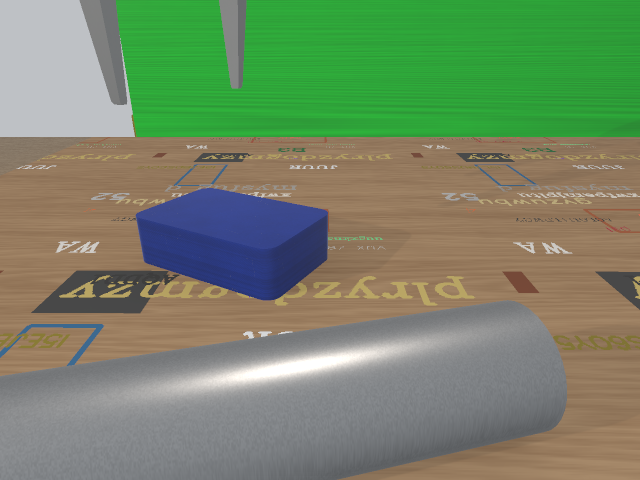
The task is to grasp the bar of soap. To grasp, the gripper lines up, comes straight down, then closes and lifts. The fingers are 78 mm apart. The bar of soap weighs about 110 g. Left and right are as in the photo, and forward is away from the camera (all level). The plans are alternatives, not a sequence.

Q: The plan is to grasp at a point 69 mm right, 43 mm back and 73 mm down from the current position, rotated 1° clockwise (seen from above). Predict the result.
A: The fingers miss it, and close on air.

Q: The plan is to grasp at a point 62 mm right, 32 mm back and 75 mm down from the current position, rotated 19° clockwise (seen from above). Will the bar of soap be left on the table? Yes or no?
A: Yes

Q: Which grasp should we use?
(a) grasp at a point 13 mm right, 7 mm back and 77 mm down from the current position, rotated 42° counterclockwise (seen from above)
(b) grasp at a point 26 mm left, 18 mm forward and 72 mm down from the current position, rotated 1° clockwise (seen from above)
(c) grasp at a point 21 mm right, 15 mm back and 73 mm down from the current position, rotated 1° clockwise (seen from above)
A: (c)

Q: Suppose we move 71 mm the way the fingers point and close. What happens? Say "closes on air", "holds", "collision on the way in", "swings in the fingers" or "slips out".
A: holds

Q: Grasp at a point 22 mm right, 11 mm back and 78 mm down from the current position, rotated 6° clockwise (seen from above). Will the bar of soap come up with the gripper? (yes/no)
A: yes

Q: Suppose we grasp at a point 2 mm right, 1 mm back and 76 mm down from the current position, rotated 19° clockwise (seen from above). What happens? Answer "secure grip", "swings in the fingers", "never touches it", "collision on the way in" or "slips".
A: secure grip

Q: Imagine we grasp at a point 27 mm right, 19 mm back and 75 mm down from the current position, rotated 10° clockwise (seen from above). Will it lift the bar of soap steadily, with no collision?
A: Yes.

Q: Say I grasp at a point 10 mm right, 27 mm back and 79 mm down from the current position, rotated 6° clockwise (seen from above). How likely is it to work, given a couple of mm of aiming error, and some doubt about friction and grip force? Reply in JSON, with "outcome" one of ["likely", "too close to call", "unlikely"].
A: {"outcome": "unlikely"}

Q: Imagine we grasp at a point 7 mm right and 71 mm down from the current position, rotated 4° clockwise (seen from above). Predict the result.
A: It's held firmly, and lifts cleanly.

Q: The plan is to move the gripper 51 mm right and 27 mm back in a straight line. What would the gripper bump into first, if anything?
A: Nothing
